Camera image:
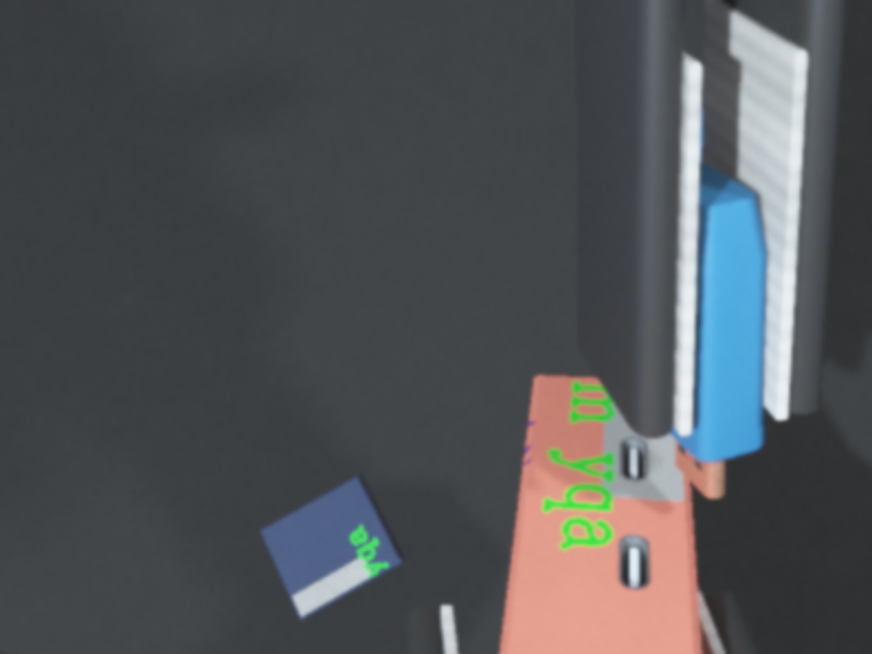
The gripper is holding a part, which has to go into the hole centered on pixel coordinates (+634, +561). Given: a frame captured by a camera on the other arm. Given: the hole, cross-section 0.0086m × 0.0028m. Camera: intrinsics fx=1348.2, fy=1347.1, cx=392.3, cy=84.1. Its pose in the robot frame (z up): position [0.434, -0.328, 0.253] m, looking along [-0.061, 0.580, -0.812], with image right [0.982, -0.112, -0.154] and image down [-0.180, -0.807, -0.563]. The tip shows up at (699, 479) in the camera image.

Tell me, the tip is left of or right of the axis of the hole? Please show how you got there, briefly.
Tip at (699, 479), hole at (634, 561)
Gap along the axis ≈ 5.5 mm
Pushed straight in, it lands at (698, 519)
Its miss has a component of 63.1 px right
Scale that way ≈ 9.01 px/mm
Offset = 63.1 / 9.01 = 7.0 mm
Answer: Right
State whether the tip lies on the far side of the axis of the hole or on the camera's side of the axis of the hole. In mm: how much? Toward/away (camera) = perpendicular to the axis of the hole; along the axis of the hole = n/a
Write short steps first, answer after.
Tip at (699, 479), hole at (634, 561)
Gap along the axis ≈ 5.5 mm
Pushed straight in, it lands at (698, 519)
Its miss has a component of 47.6 px away from the camera
Scale that way ≈ 5.64 px/mm
Offset = 47.6 / 5.64 = 8.4 mm
Answer: Far side, 8.4 mm
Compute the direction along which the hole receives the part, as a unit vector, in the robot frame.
[-0.14, -0.58, -0.80]
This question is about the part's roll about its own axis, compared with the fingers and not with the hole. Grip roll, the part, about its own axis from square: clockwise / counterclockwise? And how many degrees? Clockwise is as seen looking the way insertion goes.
Counterclockwise, 8°
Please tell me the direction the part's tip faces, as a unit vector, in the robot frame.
[-0.13, -0.60, -0.79]
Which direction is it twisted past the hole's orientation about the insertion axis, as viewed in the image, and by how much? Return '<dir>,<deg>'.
counterclockwise,29
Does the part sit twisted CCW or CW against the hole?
It sits twisted 29° CCW.
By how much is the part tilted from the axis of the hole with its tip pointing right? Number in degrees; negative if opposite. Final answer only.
+1
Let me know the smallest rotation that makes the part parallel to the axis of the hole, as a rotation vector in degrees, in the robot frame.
[2, 0, -1]
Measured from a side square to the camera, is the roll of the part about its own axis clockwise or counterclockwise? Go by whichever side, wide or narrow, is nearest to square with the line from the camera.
Counterclockwise
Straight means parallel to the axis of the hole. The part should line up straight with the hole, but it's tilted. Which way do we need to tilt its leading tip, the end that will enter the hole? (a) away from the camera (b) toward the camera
a
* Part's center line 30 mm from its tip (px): (701, 239)
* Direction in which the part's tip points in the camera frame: [0.06, 0.95, 0.30]
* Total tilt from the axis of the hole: 2°
